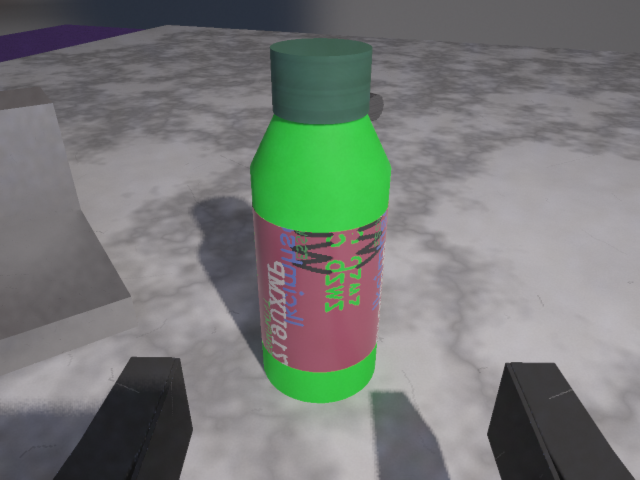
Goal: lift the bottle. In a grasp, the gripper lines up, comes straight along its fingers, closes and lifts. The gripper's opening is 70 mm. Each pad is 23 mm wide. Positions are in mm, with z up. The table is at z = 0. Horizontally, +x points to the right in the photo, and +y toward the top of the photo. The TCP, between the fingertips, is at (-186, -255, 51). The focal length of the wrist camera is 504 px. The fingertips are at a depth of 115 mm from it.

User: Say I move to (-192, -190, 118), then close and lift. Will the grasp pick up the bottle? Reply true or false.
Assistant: true
